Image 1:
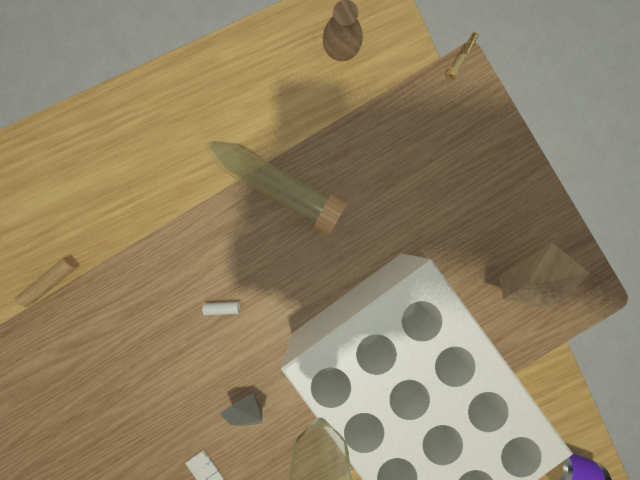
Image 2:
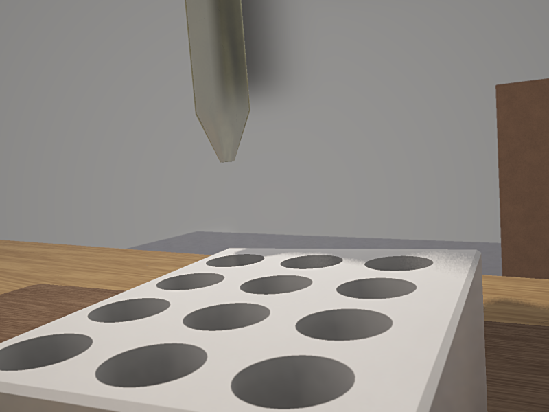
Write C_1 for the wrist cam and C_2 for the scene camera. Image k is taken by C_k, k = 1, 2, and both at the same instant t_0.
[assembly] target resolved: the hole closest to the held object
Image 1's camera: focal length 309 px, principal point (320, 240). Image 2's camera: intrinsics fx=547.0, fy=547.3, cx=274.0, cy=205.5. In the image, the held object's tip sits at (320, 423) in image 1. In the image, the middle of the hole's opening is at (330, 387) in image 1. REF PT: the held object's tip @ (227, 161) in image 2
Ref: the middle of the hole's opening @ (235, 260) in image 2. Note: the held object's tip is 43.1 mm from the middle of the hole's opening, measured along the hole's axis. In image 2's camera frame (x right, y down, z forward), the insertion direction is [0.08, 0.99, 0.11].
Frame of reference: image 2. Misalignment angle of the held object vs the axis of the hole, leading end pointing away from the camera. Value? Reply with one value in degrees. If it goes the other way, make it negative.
0
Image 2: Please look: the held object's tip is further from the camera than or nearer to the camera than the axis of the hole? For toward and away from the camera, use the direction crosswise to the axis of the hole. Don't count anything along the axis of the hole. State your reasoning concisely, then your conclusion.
Image 2: leading end at (227, 161), hole at (235, 260)
Image 1: leading end at (320, 423), hole at (330, 387)
Let g be the gap along the axis, d the offset away from image 2's camera, and s the offset to the right in image 2
s ≈ 0.3 mm
In image 2 it looks 43.7 mm out along the axis: 0.98 g + 0.2 d = 43.7
In image 1 it looks -6.5 mm across the axis (right is positive): -0.88 d + 0.48 s = -6.5
Solving: g = 43.1 mm, d = 7.6 mm
So: Further
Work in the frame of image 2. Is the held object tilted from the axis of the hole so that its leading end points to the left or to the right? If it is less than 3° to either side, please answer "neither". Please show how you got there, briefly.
Leading end at (227, 161)
50 mm back along its center line: (217, 46)
If it were straight, that would be at (217, 46)
The difference has a component of 0.1 px to the left
At about 2.31 px/mm, that's 0.1 / 2.31 = 0.0 mm
Its rear end leans asin(0.0 / 50) = 0° that way
So: neither
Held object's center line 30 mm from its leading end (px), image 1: (320, 468)
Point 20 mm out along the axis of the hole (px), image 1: (332, 404)
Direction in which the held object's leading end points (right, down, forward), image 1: [0.00, -0.01, 1.00]
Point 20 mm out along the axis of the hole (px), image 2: (231, 215)
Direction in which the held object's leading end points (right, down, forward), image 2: [0.08, 0.99, 0.11]
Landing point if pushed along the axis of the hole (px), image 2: (235, 256)
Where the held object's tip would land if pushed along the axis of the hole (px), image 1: (320, 382)
